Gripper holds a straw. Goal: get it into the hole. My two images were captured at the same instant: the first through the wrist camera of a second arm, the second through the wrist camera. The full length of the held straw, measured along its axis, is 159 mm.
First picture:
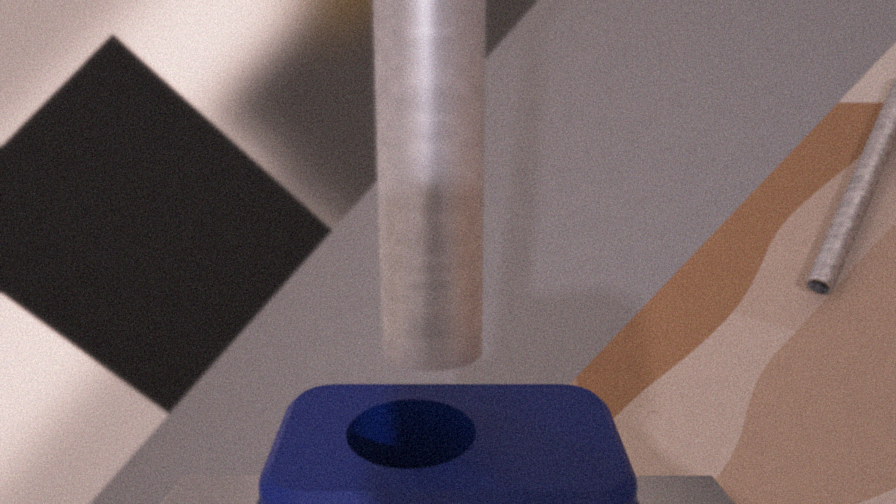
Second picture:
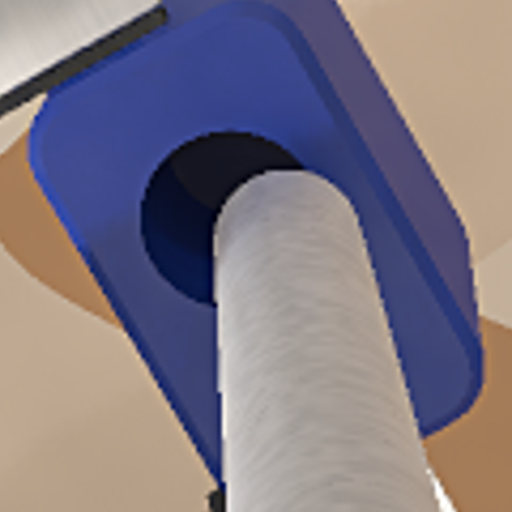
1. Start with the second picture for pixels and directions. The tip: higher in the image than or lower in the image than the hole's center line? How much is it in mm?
0.0 mm
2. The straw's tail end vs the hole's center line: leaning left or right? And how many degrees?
right, 3°
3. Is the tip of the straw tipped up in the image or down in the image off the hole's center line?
down
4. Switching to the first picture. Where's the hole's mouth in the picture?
[411, 431]
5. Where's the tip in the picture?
[432, 350]
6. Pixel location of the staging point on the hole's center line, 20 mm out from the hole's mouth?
[407, 236]
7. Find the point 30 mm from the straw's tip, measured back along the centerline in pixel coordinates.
[429, 37]
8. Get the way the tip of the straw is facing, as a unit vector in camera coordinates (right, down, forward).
[0.00, 0.97, 0.25]
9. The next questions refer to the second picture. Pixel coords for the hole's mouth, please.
[231, 220]
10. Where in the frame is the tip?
[287, 242]
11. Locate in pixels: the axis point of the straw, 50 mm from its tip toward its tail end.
[317, 422]
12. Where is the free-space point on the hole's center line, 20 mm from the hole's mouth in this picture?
[218, 287]
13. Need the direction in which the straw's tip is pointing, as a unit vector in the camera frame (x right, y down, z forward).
[-0.08, -0.16, 0.98]
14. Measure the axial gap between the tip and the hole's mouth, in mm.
7.0 mm
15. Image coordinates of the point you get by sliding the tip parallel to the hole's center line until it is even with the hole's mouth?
[290, 220]
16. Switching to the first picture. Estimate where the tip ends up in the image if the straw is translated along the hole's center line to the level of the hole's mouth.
[432, 412]
